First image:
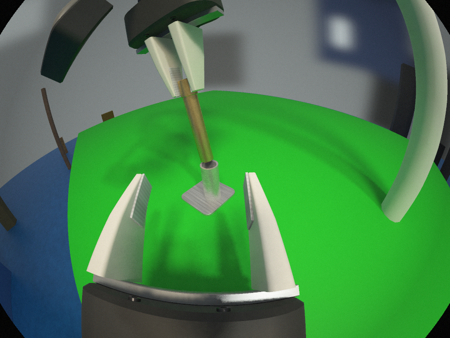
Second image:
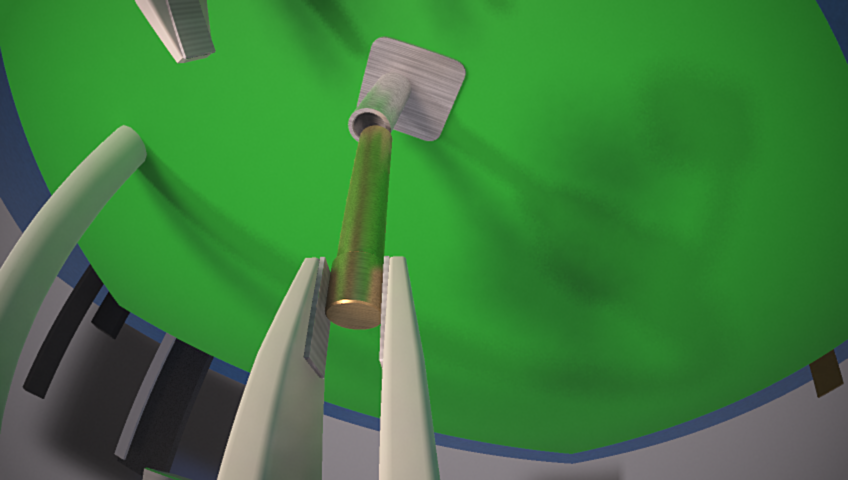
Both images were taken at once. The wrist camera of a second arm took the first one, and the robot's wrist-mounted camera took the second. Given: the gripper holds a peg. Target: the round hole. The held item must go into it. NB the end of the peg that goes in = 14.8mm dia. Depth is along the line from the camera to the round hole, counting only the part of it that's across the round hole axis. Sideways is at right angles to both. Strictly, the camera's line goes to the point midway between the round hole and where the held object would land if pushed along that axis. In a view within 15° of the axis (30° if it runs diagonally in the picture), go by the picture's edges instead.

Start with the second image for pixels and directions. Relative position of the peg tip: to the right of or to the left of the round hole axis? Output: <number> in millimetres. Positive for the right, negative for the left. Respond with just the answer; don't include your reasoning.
+5.0
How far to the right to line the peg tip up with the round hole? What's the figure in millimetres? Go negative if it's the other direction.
-5.0
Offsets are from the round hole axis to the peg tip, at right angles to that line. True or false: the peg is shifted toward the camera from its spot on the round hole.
False
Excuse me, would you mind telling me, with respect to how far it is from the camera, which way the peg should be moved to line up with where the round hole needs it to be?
Nearer the camera
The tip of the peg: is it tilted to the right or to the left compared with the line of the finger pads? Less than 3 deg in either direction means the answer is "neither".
neither
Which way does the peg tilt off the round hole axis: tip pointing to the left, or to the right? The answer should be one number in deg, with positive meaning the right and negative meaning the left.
-10.5
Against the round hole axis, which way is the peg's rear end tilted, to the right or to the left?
Right
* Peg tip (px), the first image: (207, 160)
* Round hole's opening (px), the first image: (209, 164)
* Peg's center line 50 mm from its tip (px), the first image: (195, 116)
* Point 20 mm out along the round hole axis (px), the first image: (207, 147)
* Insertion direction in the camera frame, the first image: [0.05, 0.83, 0.56]
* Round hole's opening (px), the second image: (369, 127)
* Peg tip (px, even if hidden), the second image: (376, 138)
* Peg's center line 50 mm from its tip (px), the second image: (365, 216)
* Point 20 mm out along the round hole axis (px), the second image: (355, 151)
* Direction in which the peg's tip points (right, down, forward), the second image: [-0.03, -0.77, 0.64]
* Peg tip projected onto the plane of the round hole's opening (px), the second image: (377, 135)
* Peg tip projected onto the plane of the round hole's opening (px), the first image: (207, 162)
